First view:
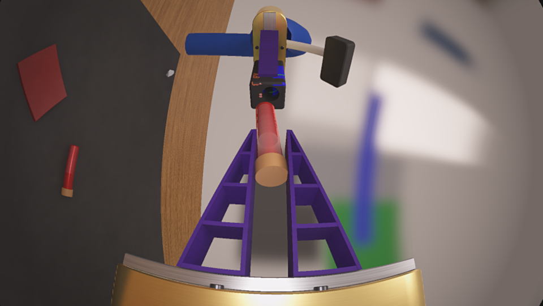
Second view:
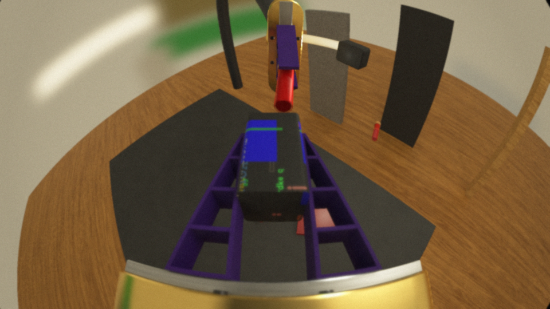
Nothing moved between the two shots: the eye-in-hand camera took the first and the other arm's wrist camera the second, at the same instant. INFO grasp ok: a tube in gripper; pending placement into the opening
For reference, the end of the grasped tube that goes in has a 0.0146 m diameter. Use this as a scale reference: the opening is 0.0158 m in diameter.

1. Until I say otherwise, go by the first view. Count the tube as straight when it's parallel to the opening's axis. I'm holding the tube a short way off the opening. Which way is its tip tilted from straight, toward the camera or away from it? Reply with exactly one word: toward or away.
away
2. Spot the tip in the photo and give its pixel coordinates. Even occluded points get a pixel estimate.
(264, 109)
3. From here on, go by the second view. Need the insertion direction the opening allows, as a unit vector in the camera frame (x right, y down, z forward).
[0.00, 0.75, -0.66]
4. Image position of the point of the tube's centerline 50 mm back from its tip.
(285, 74)
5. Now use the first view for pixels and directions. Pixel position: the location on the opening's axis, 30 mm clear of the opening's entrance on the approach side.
(270, 114)
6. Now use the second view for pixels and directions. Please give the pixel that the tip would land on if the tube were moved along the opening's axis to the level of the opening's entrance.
(284, 132)
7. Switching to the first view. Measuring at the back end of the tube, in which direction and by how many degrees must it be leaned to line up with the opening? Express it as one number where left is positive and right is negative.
+5°
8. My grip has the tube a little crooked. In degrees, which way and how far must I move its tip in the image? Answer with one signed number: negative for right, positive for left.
-5°
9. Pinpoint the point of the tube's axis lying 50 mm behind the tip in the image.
(269, 155)
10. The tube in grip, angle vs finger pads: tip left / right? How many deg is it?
left, 5°
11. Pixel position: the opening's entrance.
(270, 94)
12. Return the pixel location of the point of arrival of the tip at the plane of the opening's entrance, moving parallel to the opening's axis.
(266, 90)
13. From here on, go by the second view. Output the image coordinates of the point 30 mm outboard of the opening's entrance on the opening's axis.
(278, 101)
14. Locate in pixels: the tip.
(283, 107)
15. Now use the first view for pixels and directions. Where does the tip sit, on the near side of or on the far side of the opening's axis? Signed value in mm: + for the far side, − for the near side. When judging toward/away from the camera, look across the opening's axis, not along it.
-3.8
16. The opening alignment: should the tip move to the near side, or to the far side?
far side
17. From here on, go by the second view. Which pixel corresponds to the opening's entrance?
(278, 127)
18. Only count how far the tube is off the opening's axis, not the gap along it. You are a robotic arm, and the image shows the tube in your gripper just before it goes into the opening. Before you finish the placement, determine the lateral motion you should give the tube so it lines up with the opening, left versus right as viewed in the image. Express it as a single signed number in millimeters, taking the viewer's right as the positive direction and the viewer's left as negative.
-3.7 mm
